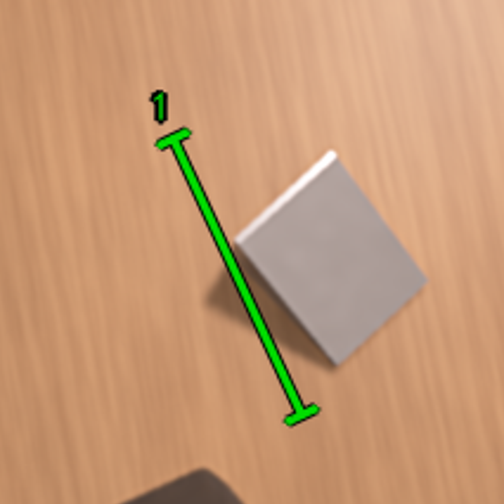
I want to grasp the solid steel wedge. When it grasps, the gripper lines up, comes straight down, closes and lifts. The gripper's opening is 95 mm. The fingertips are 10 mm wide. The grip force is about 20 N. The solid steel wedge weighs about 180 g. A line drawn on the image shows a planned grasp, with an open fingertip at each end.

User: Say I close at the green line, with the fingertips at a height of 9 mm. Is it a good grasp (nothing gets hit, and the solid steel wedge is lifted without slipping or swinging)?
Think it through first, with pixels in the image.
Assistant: Open fingertips: (173, 138) and (301, 415)
Way in: clear.
The fingers overlap it by 11 mm from their tips.
They only catch its edge, so the first finger pushes it aside.
Answer: No.
